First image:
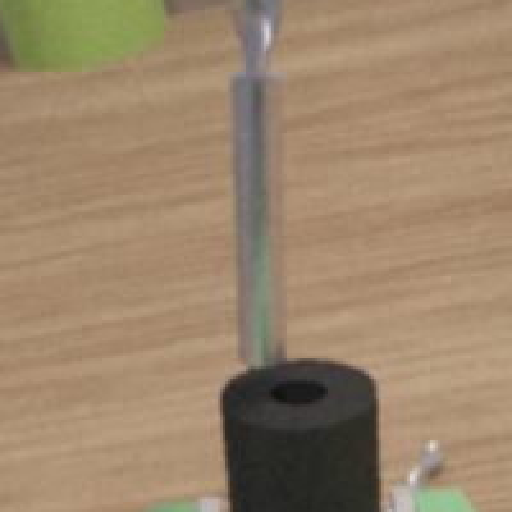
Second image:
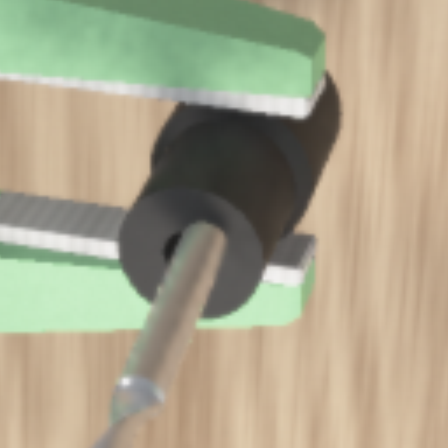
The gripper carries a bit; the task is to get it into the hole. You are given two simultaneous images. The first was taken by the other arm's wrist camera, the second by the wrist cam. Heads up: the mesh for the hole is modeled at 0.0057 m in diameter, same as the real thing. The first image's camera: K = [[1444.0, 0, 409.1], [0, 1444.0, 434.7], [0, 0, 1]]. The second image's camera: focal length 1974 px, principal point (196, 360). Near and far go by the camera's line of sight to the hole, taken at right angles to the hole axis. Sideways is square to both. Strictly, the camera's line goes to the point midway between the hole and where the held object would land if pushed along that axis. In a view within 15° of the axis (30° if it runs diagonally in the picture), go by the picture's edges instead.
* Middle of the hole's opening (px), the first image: (298, 392)
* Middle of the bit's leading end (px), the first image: (262, 362)
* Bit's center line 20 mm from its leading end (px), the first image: (258, 164)
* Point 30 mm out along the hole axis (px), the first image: (280, 89)
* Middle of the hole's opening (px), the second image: (190, 255)
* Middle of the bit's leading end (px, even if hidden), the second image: (205, 240)
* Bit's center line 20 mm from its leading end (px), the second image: (159, 349)
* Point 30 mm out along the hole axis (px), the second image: (110, 409)
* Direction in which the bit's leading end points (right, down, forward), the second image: [0.22, -0.56, 0.80]
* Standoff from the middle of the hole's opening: 2 mm
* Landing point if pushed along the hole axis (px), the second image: (210, 229)
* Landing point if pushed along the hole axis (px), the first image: (264, 384)
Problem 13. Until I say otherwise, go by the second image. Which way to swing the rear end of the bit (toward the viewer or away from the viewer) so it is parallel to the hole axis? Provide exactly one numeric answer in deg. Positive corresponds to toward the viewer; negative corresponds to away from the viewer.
2.1
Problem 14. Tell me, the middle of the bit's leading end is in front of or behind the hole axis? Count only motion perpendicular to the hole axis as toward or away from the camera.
In front
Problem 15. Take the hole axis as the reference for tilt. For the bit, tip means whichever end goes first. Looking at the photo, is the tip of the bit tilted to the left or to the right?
To the left.
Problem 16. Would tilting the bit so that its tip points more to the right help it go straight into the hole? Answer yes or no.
yes
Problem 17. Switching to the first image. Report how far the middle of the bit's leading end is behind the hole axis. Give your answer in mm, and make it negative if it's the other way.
2
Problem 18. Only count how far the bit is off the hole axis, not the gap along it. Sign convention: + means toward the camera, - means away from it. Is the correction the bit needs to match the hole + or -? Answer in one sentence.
The correction is +.
